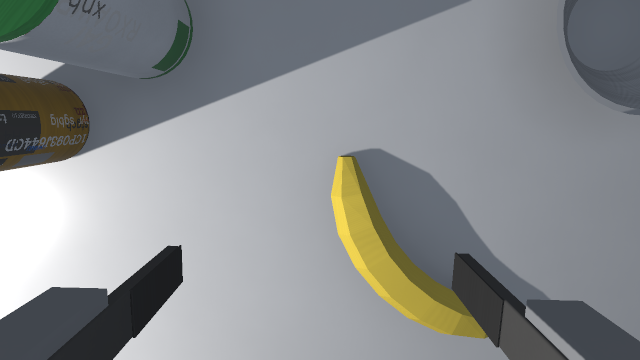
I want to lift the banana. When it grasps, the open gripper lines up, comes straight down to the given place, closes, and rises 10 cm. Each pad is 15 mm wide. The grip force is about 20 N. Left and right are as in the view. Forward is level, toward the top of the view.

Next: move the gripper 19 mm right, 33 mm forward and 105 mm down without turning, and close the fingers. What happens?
It's held firmly, and lifts cleanly.

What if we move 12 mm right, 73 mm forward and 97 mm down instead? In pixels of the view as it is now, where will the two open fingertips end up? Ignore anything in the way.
(251, 91) and (424, 95)

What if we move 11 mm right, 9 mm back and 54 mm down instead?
(240, 240) and (438, 246)

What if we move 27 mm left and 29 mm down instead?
(147, 239) and (374, 245)

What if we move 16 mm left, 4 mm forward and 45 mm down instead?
(182, 222) and (392, 227)

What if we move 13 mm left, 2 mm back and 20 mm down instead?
(170, 250) and (408, 256)

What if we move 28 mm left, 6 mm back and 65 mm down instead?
(176, 229) and (363, 234)

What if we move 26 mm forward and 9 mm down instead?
(186, 194) and (449, 201)

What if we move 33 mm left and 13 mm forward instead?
(97, 232) and (371, 239)
